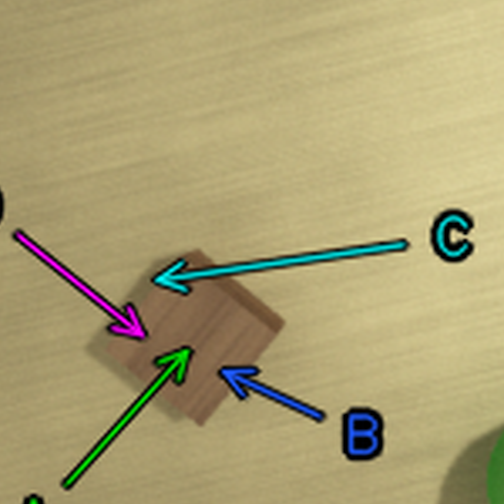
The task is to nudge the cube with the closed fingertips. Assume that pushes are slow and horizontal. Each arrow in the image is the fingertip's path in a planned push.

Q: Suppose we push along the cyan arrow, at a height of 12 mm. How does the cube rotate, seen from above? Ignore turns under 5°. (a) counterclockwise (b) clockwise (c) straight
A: a

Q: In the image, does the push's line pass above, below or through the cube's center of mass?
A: Above it

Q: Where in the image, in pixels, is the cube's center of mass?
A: [199, 335]

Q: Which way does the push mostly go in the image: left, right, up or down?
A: left

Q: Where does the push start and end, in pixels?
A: From [403, 244] to [157, 280]
